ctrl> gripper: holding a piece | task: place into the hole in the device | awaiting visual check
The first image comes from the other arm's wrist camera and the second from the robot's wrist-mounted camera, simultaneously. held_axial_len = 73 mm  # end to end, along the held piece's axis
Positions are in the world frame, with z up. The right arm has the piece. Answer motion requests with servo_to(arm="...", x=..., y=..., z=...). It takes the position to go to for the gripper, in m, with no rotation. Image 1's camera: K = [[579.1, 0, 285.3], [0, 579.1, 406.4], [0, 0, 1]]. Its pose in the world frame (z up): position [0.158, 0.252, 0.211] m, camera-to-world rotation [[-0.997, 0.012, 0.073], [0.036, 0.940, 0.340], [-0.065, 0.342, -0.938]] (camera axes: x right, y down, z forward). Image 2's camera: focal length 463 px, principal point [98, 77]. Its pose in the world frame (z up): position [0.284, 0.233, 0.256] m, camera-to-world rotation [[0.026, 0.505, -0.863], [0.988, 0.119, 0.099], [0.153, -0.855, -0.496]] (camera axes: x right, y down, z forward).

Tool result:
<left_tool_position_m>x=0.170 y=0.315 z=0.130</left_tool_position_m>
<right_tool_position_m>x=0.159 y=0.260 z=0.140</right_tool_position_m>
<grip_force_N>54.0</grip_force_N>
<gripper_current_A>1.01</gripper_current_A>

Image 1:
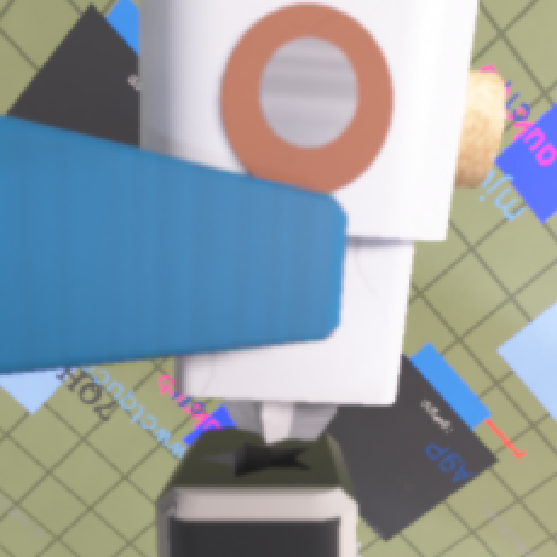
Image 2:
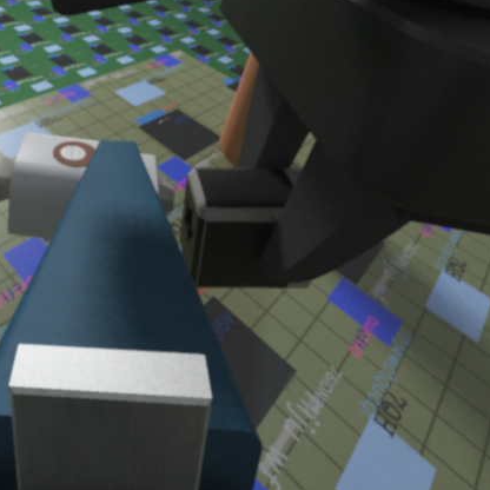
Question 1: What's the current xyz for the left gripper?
x=0.170 y=0.315 z=0.130
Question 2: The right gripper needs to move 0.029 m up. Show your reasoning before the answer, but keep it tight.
Now at x=0.159 y=0.260 z=0.140
Move by x=0.000 y=0.000 z=0.029
x: 0.159 + 0.000 = 0.159
y: 0.260 + 0.000 = 0.260
z: 0.140 + 0.029 = 0.169
Answer: servo_to(arm="right", x=0.159, y=0.260, z=0.169)
